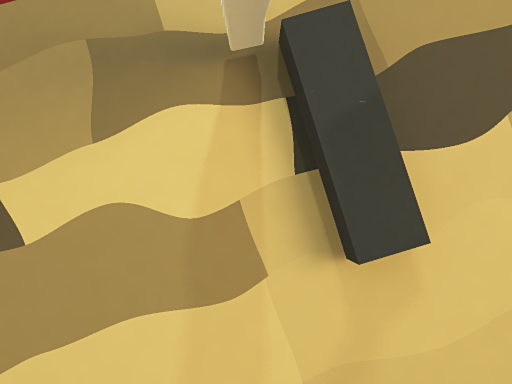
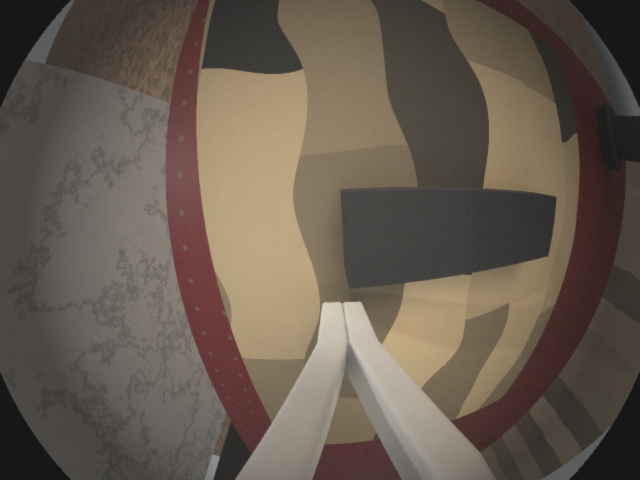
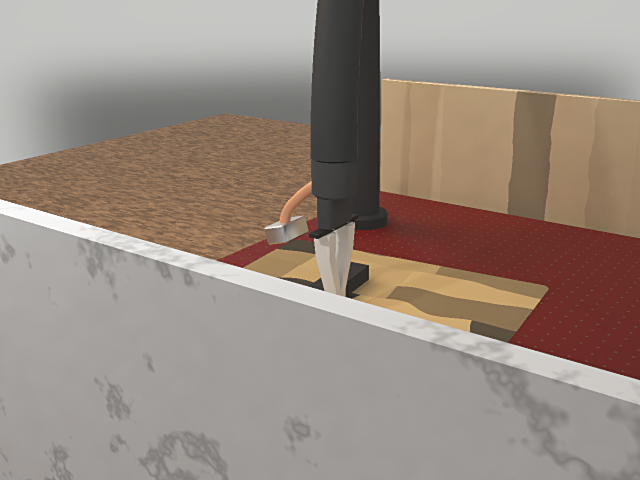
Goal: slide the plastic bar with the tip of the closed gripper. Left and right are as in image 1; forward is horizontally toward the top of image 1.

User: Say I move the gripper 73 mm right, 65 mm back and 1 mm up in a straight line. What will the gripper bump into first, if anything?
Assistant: The plastic bar
